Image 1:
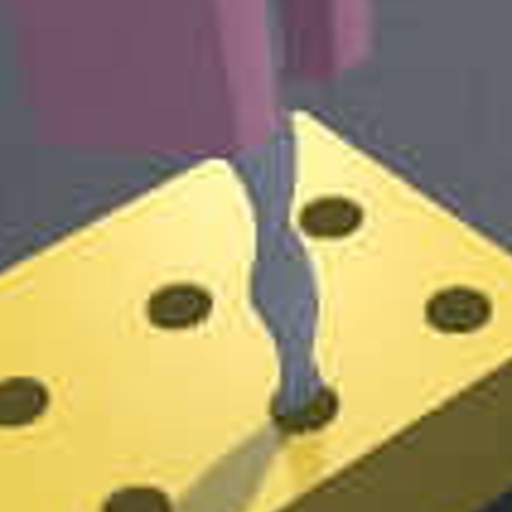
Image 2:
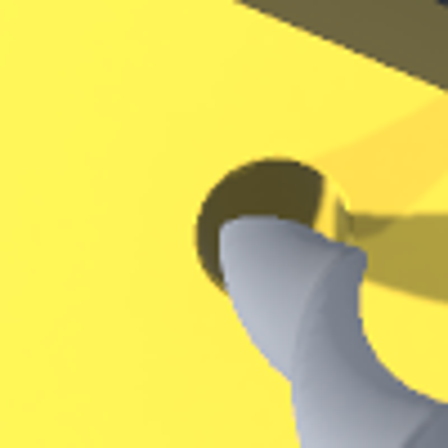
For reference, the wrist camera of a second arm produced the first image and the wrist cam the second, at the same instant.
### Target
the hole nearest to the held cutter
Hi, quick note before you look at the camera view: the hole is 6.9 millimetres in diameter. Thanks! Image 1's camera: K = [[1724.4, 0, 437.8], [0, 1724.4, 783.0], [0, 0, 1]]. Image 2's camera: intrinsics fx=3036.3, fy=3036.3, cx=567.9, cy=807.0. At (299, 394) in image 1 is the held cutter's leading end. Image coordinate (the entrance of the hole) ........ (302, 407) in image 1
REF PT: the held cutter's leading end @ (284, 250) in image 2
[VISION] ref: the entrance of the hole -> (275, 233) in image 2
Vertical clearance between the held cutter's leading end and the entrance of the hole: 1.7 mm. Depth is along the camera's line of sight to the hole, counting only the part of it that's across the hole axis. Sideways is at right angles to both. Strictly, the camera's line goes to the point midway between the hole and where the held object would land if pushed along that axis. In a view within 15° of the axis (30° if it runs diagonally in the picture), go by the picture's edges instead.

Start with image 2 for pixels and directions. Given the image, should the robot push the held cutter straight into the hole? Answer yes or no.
Yes. It's lined up and straight, so push it straight in.
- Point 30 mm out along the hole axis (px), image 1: (268, 140)
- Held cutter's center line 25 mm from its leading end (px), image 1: (263, 174)
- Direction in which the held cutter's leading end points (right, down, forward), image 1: [0.05, 0.56, 0.83]
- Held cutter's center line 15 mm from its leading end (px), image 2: (358, 393)
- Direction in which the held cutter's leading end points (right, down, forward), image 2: [-0.28, -0.54, 0.80]
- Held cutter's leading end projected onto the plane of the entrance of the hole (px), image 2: (277, 236)
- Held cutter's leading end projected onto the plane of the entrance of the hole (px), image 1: (300, 407)
